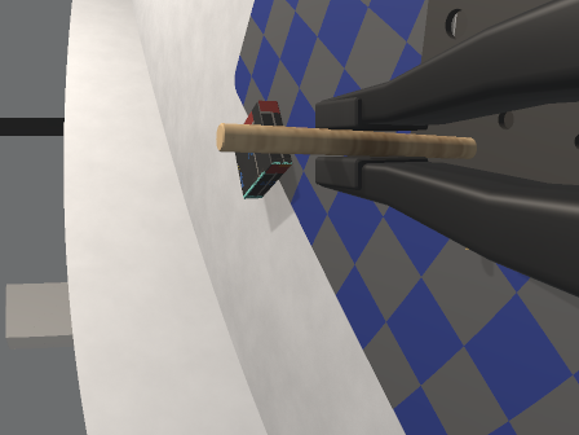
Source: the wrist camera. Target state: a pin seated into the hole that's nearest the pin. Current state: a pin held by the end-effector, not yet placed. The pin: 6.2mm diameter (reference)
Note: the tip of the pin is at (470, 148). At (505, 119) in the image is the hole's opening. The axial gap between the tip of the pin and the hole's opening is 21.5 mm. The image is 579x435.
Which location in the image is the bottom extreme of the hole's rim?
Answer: (505, 129)
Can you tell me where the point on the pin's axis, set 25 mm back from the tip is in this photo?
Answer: (404, 145)
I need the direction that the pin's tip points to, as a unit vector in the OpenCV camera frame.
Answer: [0.92, 0.04, 0.40]
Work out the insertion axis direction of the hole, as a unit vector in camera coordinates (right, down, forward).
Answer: [0.90, 0.00, 0.44]
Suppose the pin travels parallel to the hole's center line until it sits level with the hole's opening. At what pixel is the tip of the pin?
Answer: (512, 147)
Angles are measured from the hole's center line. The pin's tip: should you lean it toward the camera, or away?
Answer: away
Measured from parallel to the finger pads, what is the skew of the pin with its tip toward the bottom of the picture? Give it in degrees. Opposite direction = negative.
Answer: 2
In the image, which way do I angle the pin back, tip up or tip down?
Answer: Tip up
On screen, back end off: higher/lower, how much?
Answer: Higher, 2°
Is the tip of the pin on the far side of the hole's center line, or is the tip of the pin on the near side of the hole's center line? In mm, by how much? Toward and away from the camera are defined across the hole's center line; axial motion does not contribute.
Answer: near side, 3.0 mm
